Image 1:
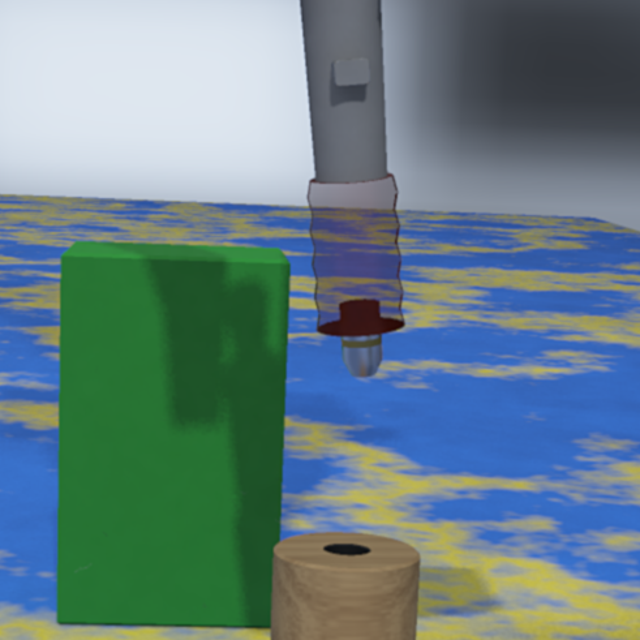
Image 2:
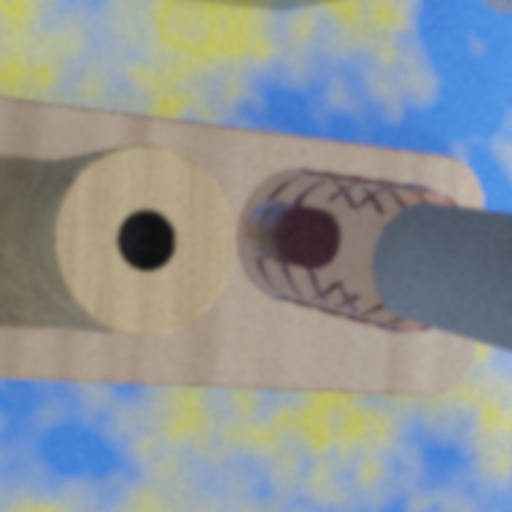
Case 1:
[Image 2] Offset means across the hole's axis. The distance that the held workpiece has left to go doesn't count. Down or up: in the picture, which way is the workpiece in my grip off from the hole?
up
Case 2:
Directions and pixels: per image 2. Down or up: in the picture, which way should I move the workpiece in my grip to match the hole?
down
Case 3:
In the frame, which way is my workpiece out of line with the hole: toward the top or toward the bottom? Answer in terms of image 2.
top
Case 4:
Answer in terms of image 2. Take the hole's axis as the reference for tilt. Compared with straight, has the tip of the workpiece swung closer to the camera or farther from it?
closer
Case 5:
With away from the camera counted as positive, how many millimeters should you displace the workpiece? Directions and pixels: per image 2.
-1.8 mm
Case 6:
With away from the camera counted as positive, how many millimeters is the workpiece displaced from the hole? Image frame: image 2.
1.8 mm
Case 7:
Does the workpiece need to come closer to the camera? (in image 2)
Yes.
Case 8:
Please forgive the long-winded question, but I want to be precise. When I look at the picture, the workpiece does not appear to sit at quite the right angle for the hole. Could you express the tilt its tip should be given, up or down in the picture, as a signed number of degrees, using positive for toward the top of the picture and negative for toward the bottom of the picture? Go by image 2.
-7°
